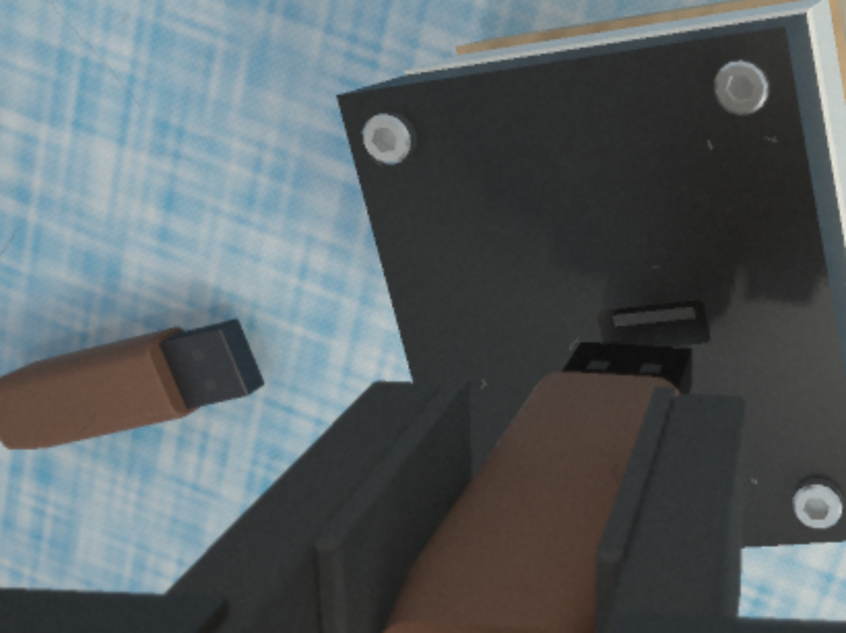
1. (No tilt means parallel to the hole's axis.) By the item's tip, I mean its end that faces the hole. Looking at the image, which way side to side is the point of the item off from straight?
Left
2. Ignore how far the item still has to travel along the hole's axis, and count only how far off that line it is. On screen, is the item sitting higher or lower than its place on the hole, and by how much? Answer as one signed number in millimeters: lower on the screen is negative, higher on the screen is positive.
-1.2 mm
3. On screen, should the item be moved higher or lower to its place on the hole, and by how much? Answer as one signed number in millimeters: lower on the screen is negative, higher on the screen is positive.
+1.2 mm
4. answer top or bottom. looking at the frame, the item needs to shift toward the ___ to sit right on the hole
top
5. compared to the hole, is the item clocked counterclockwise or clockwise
clockwise
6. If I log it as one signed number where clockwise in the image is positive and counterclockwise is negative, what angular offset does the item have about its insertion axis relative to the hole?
12°
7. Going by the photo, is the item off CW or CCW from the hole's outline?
It's off 12° CW.
